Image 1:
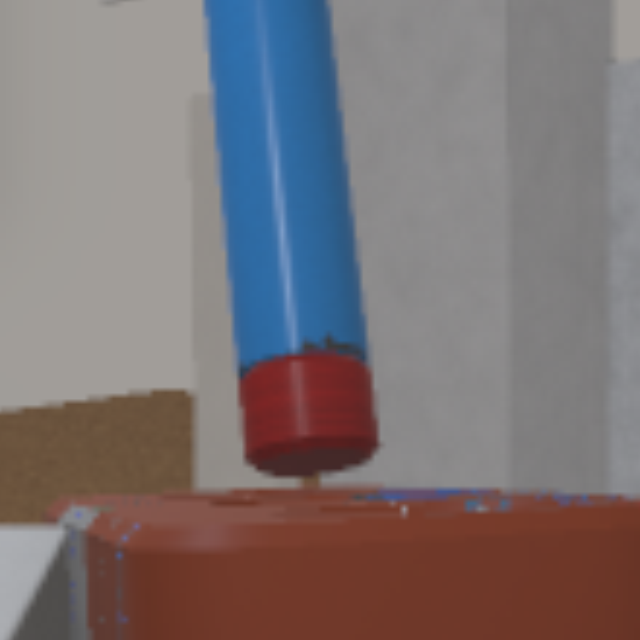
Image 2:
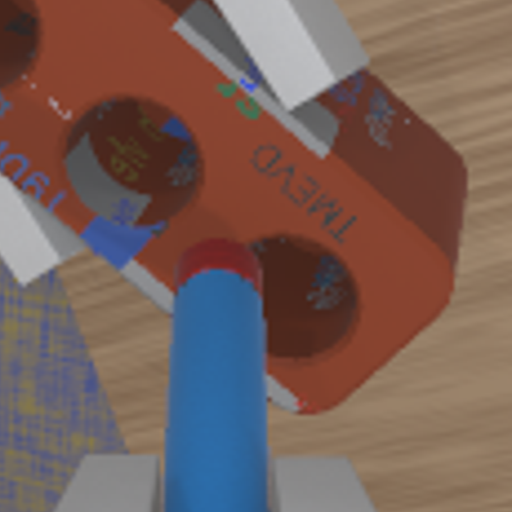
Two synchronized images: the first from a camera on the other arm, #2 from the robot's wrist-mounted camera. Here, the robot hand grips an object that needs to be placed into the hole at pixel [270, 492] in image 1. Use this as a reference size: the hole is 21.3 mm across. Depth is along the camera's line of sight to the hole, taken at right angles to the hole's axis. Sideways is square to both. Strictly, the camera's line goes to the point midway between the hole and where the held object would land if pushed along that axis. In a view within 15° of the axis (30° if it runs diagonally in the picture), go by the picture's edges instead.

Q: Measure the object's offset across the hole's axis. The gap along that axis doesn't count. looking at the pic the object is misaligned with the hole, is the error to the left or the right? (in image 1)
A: to the right
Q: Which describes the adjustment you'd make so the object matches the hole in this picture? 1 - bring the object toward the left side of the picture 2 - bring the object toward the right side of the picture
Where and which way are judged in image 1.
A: 1
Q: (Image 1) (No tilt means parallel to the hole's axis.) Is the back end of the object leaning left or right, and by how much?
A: Left, 3°
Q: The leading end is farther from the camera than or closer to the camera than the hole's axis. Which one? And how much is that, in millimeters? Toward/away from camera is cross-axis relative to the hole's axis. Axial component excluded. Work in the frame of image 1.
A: closer, 11 mm
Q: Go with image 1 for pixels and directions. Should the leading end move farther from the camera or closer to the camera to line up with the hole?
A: farther
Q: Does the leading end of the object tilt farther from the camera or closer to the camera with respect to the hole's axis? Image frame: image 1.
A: closer
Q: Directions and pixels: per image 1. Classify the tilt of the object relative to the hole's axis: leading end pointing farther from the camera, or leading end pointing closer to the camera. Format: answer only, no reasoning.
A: closer
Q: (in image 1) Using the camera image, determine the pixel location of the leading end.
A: [313, 462]
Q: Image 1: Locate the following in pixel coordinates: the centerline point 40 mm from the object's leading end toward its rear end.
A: [275, 93]
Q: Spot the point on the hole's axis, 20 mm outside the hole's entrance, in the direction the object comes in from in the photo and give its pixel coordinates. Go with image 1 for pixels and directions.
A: [263, 300]
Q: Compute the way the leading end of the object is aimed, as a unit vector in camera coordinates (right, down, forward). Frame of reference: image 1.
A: [0.11, 0.95, -0.28]
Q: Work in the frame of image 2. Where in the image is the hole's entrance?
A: [286, 301]
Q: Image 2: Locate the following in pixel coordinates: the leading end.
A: [218, 271]
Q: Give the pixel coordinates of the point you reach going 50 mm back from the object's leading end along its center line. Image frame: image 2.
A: [216, 490]
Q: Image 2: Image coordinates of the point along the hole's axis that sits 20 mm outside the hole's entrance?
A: [264, 361]
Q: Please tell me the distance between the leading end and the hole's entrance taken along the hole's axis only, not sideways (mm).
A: 3 mm
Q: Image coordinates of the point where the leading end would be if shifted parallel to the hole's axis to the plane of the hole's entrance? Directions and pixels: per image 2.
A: [221, 263]
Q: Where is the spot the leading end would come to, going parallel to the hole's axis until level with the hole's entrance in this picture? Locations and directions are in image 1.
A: [314, 493]
